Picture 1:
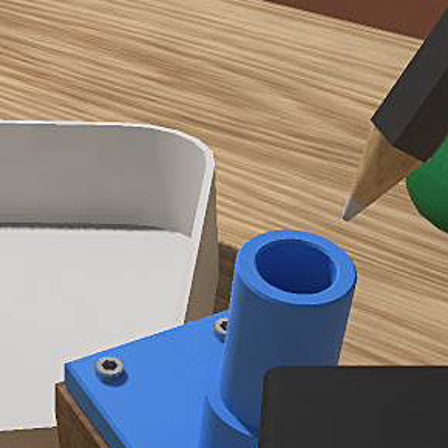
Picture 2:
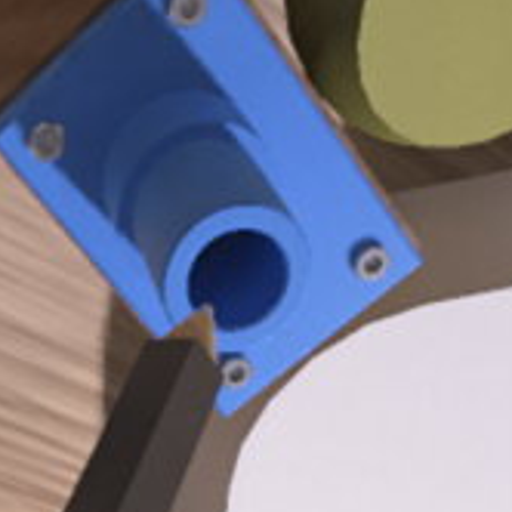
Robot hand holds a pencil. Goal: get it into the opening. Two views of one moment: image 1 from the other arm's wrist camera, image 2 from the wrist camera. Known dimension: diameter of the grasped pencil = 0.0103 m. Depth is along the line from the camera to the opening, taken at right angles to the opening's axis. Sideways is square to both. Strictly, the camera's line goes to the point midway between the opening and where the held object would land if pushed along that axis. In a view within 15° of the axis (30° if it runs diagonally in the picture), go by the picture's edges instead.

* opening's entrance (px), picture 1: (297, 266)
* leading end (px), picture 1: (345, 218)
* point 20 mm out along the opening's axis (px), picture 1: (319, 146)
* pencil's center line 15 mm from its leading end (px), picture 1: (407, 131)
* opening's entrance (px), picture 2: (236, 280)
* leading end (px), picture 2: (207, 308)
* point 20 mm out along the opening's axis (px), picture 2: (273, 349)
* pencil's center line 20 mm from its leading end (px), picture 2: (162, 409)
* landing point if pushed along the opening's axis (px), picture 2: (191, 276)
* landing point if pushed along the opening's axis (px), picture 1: (333, 276)
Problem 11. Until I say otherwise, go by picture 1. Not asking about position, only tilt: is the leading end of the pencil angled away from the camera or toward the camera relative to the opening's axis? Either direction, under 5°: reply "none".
toward
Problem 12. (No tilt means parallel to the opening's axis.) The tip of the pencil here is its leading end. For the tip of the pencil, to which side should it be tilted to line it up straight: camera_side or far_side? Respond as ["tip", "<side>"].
["tip", "far_side"]
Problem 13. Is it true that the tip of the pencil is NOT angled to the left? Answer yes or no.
no
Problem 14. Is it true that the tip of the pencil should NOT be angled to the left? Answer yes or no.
yes
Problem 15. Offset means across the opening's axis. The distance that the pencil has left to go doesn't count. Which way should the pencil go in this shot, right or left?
It should go left.
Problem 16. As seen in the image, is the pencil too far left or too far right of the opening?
Too far right
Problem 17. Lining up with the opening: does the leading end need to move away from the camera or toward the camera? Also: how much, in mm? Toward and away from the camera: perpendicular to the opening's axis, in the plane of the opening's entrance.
1 mm away
